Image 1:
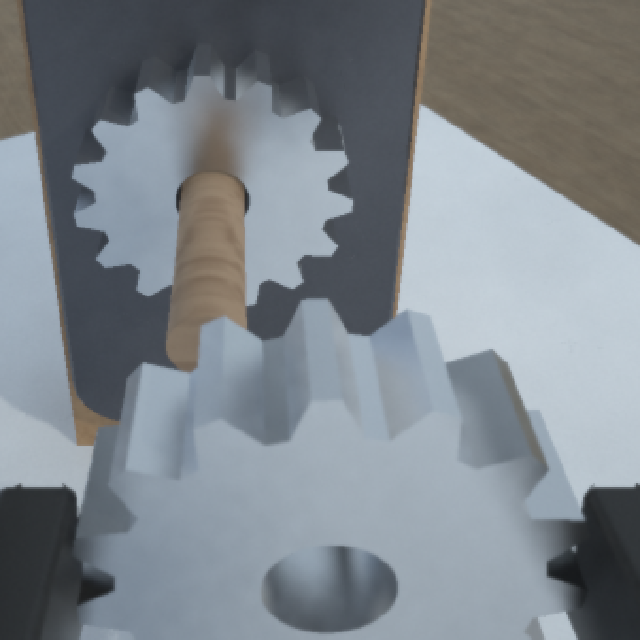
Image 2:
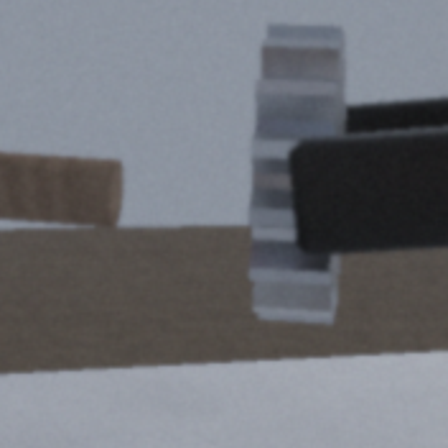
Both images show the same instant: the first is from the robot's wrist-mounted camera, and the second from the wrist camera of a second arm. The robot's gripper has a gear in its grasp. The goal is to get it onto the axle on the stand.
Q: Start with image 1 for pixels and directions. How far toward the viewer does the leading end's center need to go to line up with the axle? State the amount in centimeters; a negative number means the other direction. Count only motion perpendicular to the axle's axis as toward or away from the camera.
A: -0.34
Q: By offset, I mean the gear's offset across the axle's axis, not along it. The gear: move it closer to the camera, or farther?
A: Farther
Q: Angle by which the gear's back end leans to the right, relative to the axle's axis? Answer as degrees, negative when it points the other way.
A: -1
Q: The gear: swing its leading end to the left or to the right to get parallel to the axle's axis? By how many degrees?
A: 1 degree left
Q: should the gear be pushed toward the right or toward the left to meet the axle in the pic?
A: toward the left
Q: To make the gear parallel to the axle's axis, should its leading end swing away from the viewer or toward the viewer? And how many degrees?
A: 1 degree toward
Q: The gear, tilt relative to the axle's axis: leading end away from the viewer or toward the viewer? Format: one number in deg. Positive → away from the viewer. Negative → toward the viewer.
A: 1
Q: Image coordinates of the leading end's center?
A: (318,477)
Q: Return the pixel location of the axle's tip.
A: (206,347)
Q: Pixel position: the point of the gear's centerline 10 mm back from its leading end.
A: (327,567)
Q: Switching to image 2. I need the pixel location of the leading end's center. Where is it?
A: (265,169)
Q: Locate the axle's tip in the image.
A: (117,194)
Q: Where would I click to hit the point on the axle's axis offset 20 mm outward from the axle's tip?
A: (239,202)
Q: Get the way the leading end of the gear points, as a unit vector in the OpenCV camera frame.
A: [-0.99, -0.03, 0.16]
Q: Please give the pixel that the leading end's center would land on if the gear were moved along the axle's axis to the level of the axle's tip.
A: (132,160)
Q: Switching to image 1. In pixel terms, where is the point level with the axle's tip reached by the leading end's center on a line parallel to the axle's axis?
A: (302,325)
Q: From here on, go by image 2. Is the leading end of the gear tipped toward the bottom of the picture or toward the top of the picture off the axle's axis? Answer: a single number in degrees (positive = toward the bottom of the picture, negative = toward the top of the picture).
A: 1
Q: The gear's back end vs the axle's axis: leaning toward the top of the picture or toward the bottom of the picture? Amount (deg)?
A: 1 degree up
